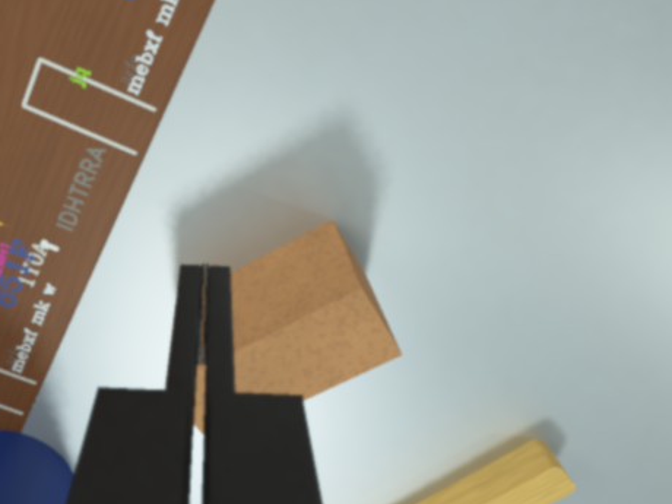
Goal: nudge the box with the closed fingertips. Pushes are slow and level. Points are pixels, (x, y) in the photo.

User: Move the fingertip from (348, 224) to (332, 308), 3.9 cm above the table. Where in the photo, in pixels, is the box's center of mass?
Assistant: (274, 325)

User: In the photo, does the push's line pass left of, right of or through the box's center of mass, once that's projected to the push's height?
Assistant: Right of it

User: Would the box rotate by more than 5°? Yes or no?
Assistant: Yes
